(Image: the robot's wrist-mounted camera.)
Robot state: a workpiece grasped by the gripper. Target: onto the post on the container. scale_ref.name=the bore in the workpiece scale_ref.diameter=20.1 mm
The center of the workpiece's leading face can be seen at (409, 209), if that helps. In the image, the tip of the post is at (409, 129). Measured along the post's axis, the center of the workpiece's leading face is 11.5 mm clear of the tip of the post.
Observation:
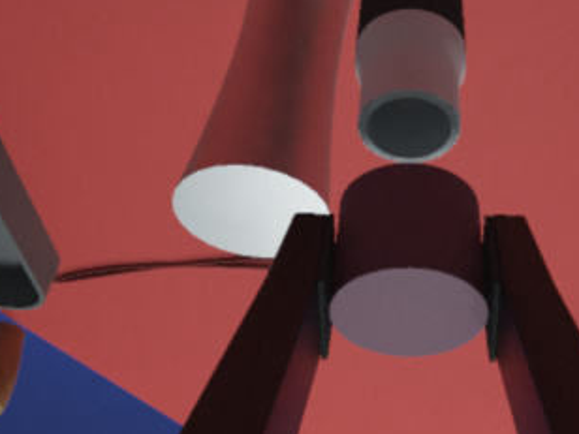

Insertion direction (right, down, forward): [0.03, -0.66, 0.75]
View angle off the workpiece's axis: 50.1°
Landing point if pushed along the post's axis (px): (410, 160)

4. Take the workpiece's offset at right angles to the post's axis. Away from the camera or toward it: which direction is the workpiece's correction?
Toward the camera.
